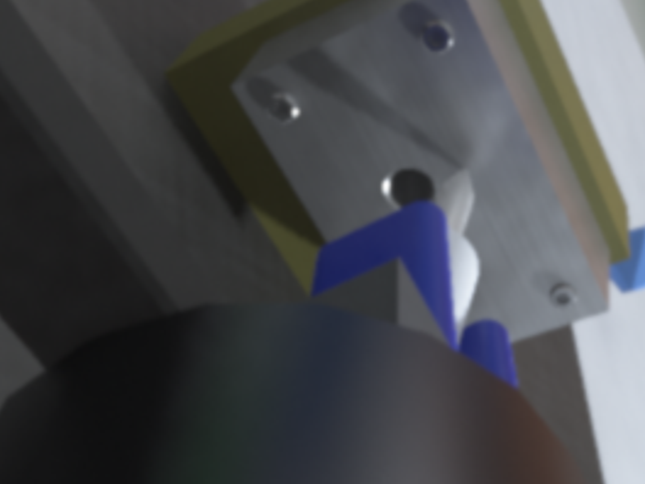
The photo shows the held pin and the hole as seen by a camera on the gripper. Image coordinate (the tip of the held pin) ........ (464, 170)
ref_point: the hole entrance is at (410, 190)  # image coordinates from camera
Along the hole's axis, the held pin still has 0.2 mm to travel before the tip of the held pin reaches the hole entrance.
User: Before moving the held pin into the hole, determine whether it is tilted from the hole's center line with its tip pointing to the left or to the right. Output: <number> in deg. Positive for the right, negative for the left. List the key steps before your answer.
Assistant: Tip at (464, 170)
10 mm back along its center line: (452, 205)
If it were straight, that would be at (456, 204)
The difference has a component of 3.4 px to the left
At about 7.37 px/mm, that's 3.4 / 7.37 = 0.5 mm
Its back end leans asin(0.5 / 10) = 3° that way, so its tip points to the right
Answer: 3
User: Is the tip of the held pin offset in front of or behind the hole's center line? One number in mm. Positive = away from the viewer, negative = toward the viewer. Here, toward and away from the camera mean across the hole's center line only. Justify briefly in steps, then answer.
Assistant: Tip at (464, 170), hole at (410, 190)
Gap along the axis ≈ 0.2 mm
Pushed straight in, it lands at (464, 170)
Its miss has a component of 35.1 px toward the viewer
Scale that way ≈ 6.17 px/mm
Offset = 35.1 / 6.17 = 5.7 mm
Answer: -5.7
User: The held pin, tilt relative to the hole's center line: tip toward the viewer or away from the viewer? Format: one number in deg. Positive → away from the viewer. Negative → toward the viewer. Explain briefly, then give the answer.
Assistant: If it were straight, the held pin would be seen about 27° from end-on
It's seen about 29° from end-on
Its back end leans 29 - 27 = 2° away from the viewer, so its tip points toward the viewer
Answer: -2
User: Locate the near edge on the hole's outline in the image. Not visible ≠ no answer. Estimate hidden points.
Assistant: (415, 170)
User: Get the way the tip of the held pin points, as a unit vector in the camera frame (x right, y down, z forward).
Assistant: [0.20, -0.62, 0.76]
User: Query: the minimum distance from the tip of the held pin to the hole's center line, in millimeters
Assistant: 8.9 mm
